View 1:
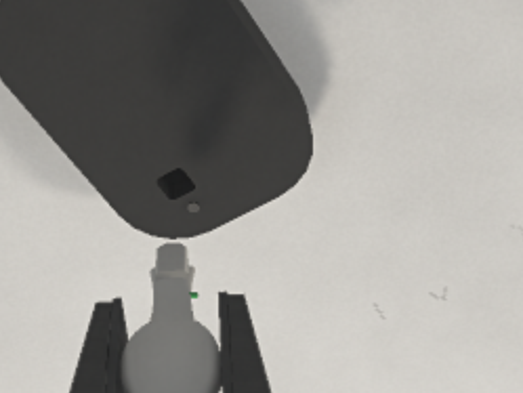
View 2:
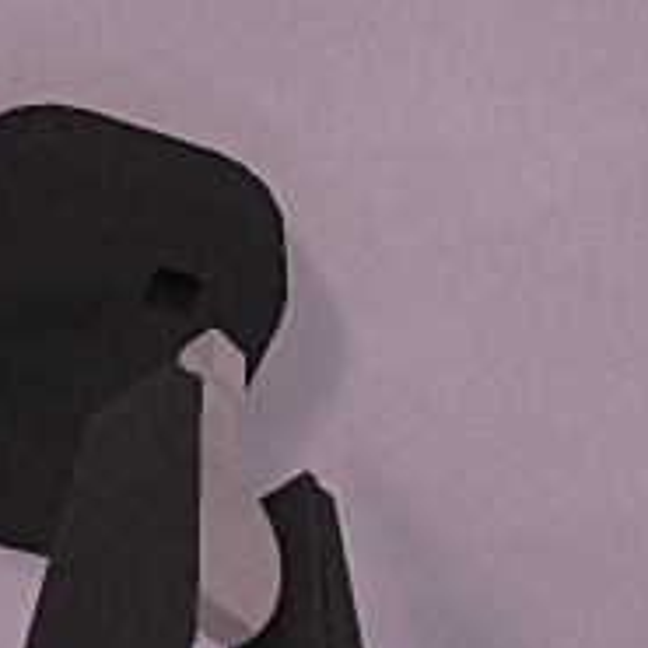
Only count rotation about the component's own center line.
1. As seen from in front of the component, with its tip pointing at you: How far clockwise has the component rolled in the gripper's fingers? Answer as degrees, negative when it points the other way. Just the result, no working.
0
